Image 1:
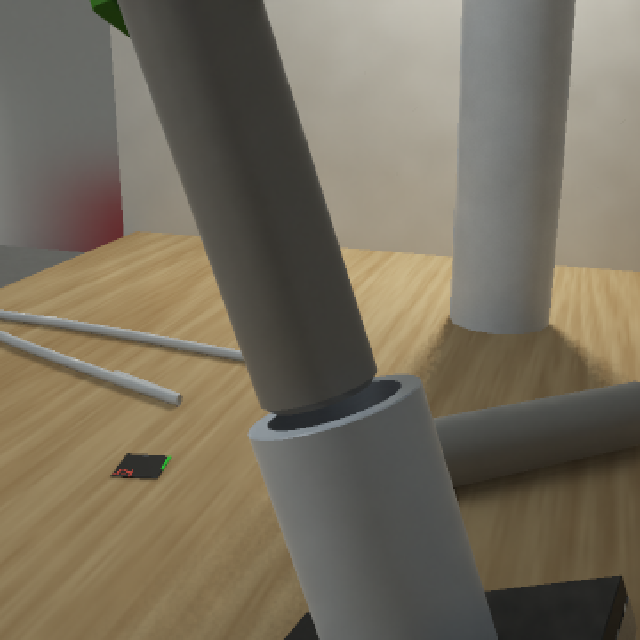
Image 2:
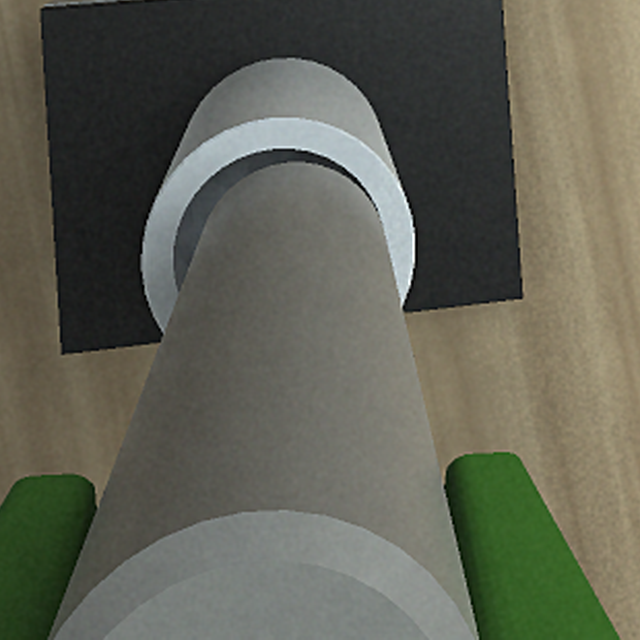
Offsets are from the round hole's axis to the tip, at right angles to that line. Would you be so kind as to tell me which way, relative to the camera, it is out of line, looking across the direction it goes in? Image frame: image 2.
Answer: Toward the camera

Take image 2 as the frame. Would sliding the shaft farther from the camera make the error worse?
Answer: No

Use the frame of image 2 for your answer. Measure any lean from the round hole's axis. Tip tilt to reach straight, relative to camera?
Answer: 2° toward the camera.

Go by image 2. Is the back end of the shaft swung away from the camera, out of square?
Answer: No

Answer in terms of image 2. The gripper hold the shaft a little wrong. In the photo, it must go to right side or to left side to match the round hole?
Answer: Left side

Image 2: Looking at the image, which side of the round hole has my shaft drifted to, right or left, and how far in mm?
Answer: Right, 2 mm

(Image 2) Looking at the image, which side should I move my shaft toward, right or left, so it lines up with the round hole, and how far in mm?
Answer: Left, 2 mm
